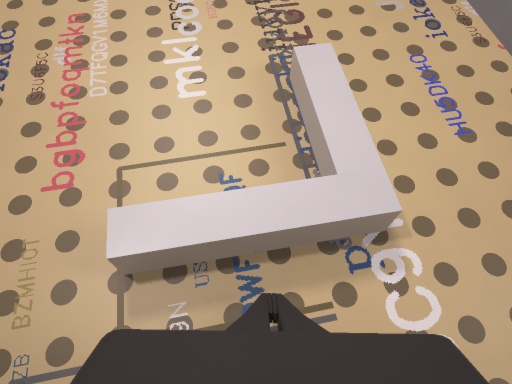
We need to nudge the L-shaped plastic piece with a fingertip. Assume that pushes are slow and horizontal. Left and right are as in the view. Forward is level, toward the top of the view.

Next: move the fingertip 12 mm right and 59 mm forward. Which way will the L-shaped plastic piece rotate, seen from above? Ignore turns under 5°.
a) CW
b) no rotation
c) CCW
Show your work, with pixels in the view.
The push goes from (271, 297) to (288, 197).
In the view, it goes mostly up.
The center of mass is at (289, 172).
The push's line passes through the center of mass.
Pushing up, through the center of mass, slides it with almost no turn.
Answer: b

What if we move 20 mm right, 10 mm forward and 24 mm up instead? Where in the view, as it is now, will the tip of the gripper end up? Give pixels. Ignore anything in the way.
(315, 265)

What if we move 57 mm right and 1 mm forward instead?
(380, 296)
